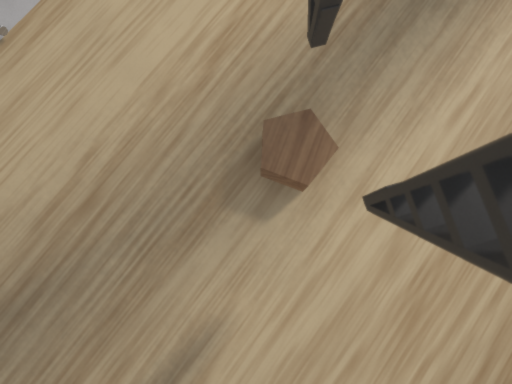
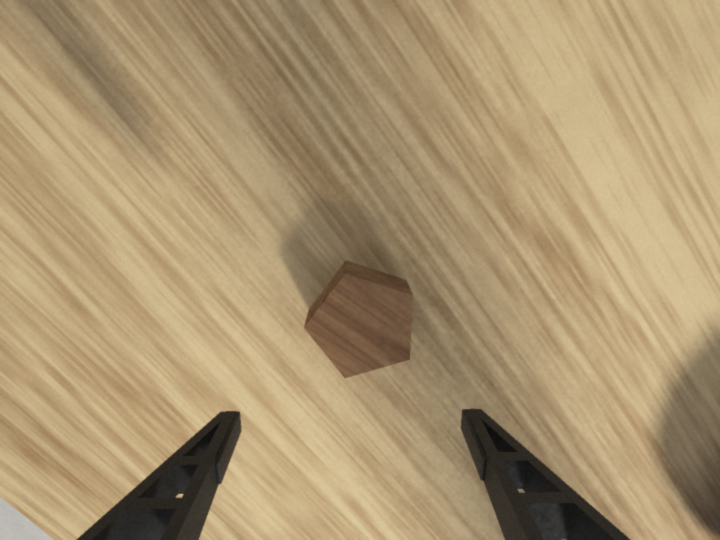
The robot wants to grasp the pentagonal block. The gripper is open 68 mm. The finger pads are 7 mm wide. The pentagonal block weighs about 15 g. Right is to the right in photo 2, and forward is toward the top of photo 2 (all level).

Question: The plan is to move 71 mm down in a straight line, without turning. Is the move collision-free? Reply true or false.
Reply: false
